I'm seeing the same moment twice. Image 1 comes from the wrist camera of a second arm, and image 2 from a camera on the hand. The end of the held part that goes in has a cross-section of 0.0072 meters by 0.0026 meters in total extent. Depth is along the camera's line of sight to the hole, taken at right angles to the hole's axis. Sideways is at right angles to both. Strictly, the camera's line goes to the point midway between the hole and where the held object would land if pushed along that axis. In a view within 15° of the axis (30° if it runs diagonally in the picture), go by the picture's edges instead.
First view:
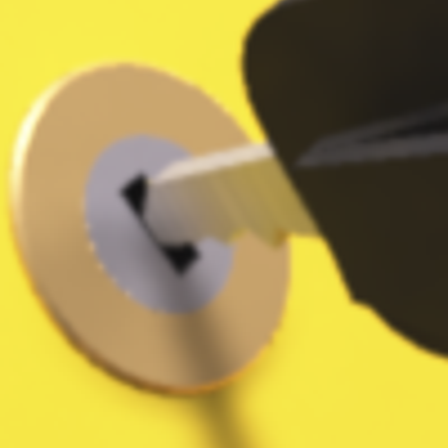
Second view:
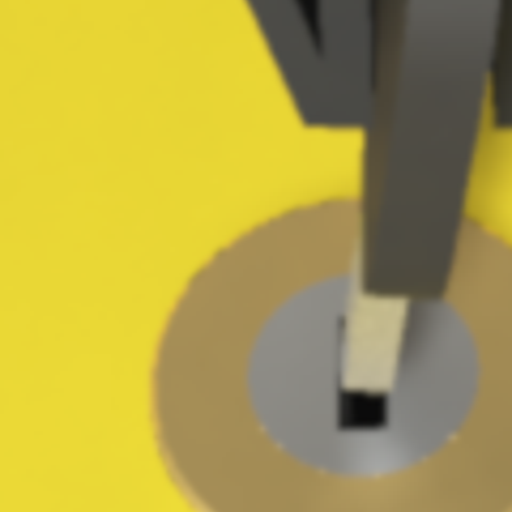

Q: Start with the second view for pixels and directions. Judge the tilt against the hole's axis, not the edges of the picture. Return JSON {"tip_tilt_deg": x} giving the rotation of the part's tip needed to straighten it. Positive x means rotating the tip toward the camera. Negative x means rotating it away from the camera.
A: {"tip_tilt_deg": -6.5}
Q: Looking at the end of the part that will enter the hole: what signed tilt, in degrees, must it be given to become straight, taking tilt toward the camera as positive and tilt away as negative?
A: -6.5°
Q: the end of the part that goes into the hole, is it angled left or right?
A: left
